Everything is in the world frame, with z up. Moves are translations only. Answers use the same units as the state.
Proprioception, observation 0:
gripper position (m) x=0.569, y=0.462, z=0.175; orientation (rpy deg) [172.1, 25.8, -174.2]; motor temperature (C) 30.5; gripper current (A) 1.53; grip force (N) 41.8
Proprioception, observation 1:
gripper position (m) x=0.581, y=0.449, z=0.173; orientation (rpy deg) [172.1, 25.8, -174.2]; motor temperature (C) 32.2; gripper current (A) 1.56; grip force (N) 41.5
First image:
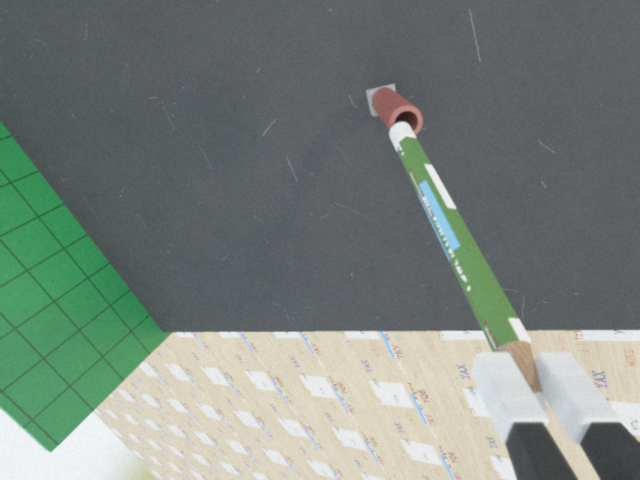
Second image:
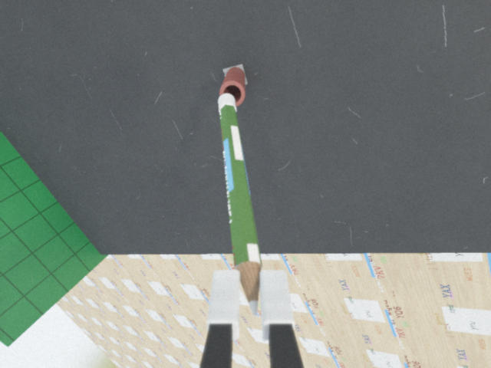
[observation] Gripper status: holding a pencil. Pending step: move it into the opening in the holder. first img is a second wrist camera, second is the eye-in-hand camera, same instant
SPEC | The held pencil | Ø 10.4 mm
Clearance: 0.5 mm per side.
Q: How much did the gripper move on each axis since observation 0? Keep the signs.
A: x=0.012, y=-0.013, z=-0.002

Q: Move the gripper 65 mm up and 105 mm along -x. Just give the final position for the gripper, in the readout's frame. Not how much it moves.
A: x=0.476, y=0.449, z=0.238
